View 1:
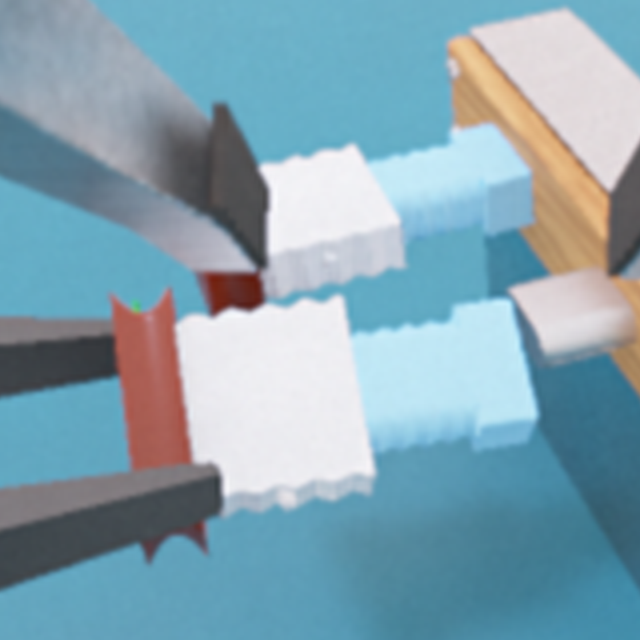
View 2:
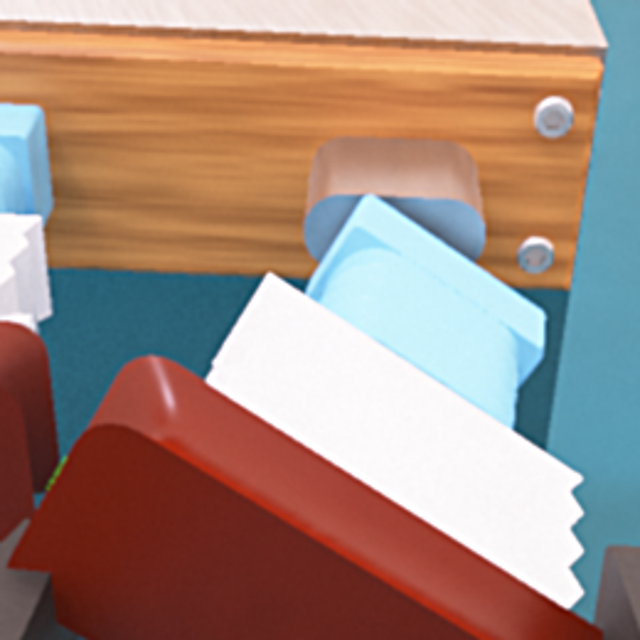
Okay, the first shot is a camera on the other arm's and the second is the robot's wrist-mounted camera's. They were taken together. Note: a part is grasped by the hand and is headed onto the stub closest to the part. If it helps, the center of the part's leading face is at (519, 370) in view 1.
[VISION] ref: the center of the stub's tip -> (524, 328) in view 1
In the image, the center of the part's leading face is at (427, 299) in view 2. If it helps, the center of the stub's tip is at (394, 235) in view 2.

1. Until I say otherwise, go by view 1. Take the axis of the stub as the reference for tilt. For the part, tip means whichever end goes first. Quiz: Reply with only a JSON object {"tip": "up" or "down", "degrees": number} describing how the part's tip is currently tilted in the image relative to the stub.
{"tip": "down", "degrees": 7}
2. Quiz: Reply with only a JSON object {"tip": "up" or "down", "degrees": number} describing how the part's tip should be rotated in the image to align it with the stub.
{"tip": "up", "degrees": 7}
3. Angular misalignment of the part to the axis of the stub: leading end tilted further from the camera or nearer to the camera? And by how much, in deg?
3° nearer
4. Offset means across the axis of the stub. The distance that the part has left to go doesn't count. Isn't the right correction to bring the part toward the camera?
Yes
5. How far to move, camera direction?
1 mm toward the camera.
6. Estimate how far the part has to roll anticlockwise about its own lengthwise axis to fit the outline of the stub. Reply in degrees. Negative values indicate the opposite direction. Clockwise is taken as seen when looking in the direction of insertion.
+30
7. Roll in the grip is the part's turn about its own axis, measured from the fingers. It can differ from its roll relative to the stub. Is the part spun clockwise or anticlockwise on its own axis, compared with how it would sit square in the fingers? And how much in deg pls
30° clockwise
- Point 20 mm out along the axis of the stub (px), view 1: (426, 353)
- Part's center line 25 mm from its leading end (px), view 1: (392, 389)
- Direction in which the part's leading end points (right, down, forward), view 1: [0.97, -0.14, 0.18]
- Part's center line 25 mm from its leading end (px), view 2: (406, 390)
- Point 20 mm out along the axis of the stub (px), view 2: (395, 311)
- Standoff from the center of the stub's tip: 0.003 m
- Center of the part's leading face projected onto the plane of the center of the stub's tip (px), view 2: (426, 288)
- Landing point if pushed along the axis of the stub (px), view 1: (533, 366)
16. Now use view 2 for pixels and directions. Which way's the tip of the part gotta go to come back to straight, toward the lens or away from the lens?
Toward
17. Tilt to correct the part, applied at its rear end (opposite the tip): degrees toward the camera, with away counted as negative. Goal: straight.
-4°
